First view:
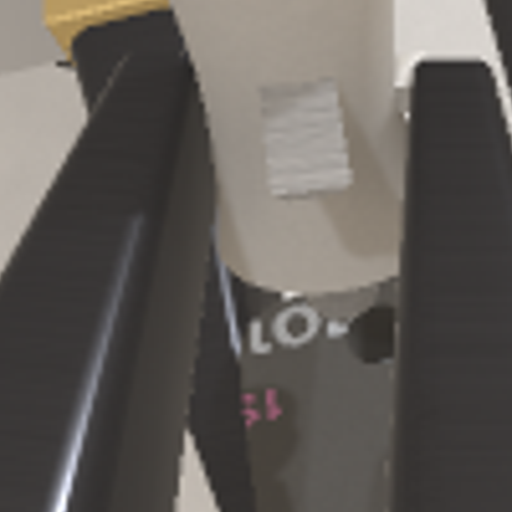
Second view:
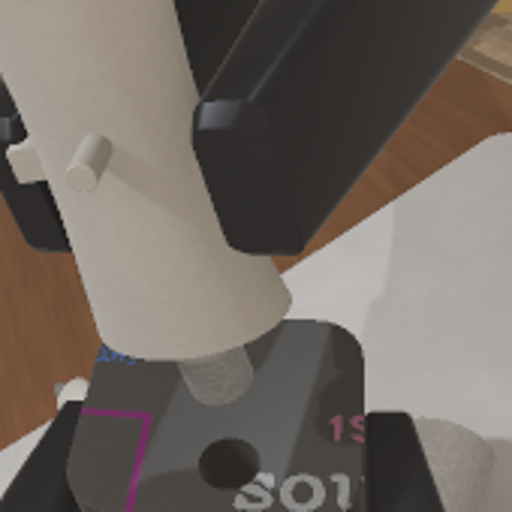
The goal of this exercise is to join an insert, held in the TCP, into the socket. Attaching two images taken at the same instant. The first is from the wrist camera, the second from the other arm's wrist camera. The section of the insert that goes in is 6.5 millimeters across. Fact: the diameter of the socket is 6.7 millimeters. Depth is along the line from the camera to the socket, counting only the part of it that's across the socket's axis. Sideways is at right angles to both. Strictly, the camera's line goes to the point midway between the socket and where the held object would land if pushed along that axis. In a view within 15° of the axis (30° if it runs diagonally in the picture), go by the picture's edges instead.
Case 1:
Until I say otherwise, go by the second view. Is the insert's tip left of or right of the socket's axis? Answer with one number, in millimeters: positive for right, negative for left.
1

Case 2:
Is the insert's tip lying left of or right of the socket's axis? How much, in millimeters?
right, 1 mm

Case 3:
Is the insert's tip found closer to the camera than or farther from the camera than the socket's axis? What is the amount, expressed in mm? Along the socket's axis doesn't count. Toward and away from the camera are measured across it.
farther, 2 mm

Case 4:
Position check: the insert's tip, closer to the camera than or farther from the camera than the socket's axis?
farther

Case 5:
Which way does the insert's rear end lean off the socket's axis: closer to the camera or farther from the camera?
farther

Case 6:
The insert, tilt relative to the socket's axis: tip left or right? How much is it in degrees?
right, 10 degrees

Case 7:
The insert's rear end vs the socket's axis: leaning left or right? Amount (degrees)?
left, 10 degrees
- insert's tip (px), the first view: (340, 290)
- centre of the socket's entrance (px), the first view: (379, 334)
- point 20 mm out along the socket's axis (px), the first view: (313, 218)
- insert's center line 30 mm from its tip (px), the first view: (298, 80)
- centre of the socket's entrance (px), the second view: (229, 463)
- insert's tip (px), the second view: (222, 381)
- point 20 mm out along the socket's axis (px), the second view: (203, 342)
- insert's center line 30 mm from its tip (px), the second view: (112, 118)
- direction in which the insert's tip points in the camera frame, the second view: [0.19, 0.85, 0.49]
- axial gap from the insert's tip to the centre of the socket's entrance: 12 mm
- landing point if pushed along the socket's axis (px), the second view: (235, 447)
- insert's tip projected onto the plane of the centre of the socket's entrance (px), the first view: (378, 353)
